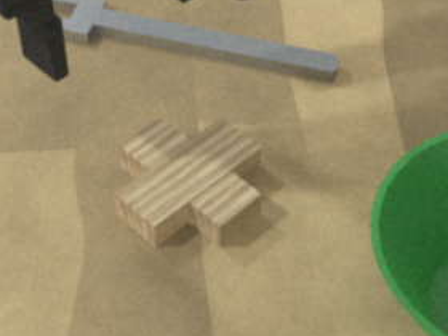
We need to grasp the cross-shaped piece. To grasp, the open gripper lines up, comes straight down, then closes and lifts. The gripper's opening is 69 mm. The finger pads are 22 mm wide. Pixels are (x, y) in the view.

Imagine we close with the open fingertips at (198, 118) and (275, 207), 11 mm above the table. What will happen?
It's held firmly, and lifts cleanly.
